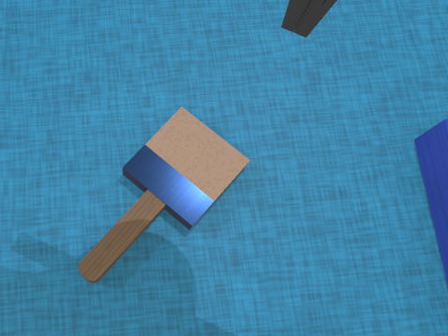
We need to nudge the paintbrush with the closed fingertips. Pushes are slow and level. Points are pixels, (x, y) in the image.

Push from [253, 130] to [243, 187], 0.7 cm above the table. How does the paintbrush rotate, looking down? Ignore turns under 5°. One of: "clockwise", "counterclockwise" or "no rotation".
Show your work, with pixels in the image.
In the image, it goes mostly down.
The center of mass is at [166, 187].
The push's line passes right of the center of mass.
Pushing down, right of the center of mass, turns it clockwise.
Answer: clockwise
